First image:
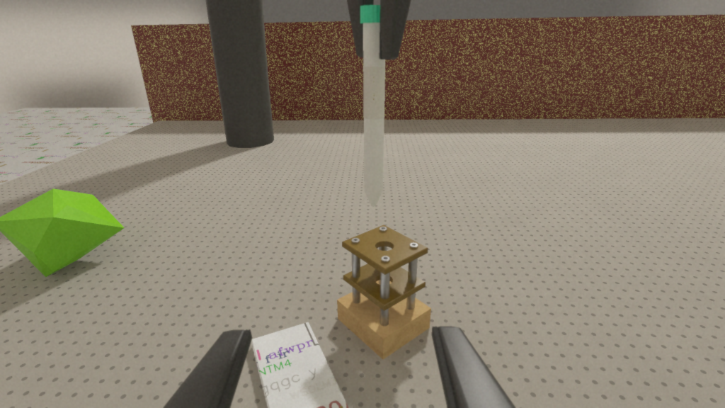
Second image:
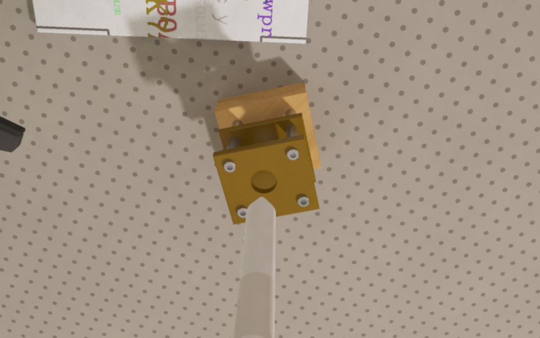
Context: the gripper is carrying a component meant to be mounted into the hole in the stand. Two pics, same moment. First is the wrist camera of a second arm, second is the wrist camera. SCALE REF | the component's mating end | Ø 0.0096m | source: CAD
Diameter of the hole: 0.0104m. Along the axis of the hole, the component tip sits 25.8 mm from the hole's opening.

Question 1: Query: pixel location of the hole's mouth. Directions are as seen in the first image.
(384, 245)
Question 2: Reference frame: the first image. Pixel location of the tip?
(373, 205)
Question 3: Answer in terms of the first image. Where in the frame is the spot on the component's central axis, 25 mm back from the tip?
(373, 159)
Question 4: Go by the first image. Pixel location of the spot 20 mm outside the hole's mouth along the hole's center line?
(385, 213)
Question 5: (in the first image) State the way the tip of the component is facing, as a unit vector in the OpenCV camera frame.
[0.01, 0.92, 0.40]
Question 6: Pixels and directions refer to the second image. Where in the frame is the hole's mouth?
(263, 181)
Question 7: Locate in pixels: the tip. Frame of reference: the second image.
(261, 199)
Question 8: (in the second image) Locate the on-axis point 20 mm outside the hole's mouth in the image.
(262, 208)
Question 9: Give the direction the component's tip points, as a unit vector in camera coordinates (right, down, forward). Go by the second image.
[0.01, -0.46, 0.89]
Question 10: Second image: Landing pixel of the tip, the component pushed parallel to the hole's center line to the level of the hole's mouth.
(263, 165)
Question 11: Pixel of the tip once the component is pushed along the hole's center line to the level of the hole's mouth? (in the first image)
(373, 248)
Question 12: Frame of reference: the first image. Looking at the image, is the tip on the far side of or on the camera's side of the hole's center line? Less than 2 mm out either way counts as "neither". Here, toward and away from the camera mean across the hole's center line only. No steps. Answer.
camera's side
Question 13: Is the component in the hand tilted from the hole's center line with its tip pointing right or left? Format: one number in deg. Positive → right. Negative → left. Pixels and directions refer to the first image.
0.0
